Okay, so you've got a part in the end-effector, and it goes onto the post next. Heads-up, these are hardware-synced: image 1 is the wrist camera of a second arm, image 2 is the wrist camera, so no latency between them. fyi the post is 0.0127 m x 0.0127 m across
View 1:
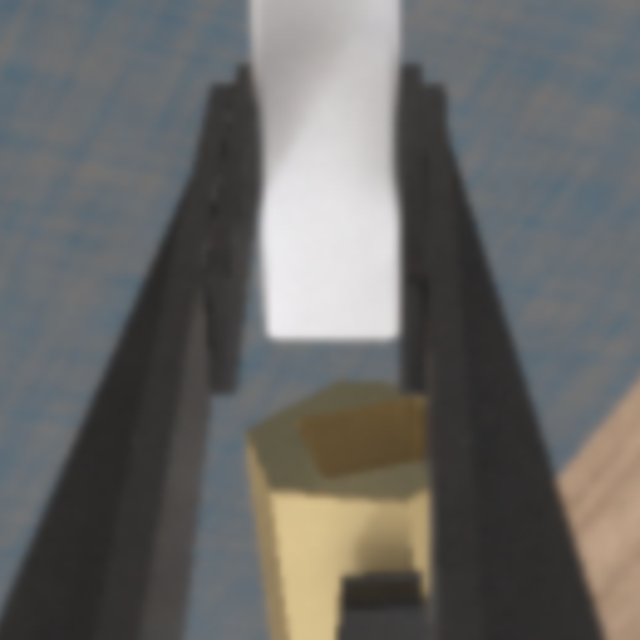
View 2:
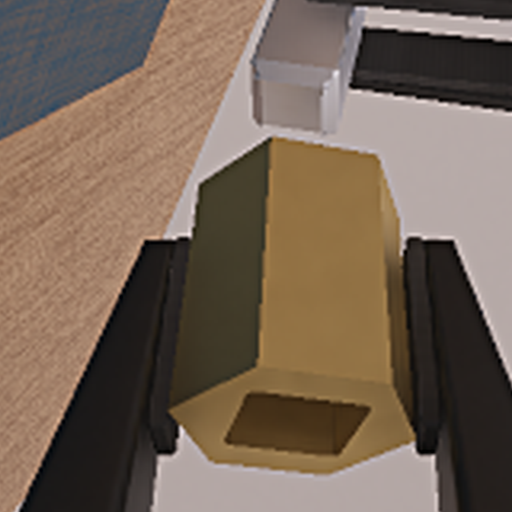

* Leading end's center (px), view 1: [371, 436]
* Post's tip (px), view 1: [334, 312]
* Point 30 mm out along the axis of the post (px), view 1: [339, 535]
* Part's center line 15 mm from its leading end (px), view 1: [383, 561]
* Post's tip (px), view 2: [291, 107]
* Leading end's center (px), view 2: [301, 198]
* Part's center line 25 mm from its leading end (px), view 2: [296, 397]
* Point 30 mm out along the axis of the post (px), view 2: [233, 295]
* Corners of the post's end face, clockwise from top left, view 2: [254, 74], [328, 84], [328, 138], [257, 128]
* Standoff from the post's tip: 13 mm
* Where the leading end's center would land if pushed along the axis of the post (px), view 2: [319, 129]
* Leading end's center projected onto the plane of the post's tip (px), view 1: [370, 337]
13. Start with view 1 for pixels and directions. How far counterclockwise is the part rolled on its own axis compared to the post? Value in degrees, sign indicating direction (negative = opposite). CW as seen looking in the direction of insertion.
-16
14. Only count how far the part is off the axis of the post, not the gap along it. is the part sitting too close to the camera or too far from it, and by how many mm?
too close to the camera, 4 mm
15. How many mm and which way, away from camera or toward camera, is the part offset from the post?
4 mm toward the camera.
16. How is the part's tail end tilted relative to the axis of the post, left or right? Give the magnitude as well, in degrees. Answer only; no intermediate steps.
Right, 4 degrees
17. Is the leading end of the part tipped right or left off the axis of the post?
Left
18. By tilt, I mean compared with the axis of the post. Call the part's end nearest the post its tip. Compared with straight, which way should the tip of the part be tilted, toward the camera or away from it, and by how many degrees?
Toward the camera, 11°
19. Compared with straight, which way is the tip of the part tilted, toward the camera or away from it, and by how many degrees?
Away from the camera, 11°
